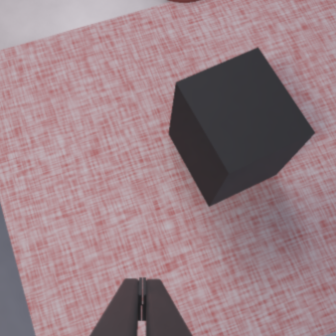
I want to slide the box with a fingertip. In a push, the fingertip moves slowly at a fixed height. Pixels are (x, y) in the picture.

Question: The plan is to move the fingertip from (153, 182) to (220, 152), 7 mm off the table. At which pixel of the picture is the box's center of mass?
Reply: (231, 133)

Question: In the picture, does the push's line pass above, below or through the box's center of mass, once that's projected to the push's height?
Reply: Through it

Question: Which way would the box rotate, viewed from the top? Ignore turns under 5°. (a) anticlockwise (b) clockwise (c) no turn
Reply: c
